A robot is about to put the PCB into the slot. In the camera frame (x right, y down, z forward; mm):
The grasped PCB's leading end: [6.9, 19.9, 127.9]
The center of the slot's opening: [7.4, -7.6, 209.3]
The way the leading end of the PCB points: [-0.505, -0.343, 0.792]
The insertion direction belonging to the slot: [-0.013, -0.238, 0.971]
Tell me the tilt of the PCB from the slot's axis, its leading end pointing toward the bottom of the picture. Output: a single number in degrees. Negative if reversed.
-8
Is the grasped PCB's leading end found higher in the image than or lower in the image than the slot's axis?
lower
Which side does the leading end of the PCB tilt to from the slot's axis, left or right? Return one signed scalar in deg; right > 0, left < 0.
-30
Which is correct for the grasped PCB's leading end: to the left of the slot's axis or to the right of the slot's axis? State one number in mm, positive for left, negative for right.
2
